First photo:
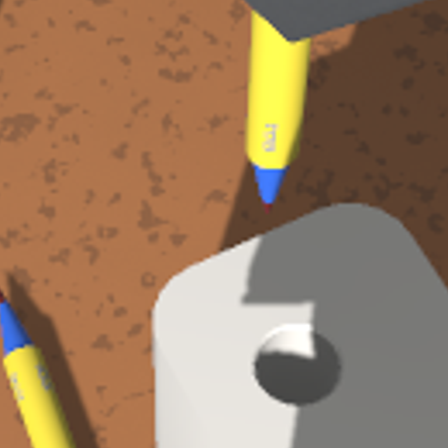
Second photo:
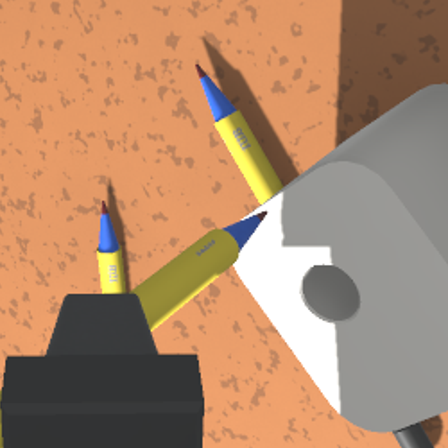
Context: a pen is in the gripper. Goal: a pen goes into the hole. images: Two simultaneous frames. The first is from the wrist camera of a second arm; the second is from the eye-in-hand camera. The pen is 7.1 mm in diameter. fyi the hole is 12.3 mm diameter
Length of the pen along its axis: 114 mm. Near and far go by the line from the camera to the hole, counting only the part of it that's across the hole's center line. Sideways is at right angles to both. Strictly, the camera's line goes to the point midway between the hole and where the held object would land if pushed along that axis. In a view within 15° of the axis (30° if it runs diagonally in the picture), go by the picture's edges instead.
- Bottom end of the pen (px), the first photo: [267, 211]
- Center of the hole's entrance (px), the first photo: [298, 364]
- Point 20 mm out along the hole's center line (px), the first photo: [312, 290]
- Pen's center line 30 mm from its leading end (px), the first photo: [278, 70]
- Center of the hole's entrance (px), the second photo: [328, 293]
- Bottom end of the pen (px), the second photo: [266, 212]
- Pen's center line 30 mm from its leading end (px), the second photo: [174, 285]
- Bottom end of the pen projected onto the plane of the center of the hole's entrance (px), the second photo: [285, 197]
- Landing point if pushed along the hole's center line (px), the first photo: [263, 241]
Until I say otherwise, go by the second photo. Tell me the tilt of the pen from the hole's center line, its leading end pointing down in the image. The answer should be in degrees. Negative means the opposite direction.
0
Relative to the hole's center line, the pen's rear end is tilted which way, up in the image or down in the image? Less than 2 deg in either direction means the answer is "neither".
neither
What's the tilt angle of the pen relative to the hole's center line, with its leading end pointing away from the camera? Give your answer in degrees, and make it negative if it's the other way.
-2
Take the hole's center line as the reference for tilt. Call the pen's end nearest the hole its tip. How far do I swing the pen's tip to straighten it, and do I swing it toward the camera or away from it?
2°, away from the camera
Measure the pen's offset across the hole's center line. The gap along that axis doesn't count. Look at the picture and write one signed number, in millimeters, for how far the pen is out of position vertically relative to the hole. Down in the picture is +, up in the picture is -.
-19 mm
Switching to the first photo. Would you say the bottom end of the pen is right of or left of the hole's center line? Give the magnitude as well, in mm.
Left, 8 mm
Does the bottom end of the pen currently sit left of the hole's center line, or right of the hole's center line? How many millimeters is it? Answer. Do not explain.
Left, 8 mm
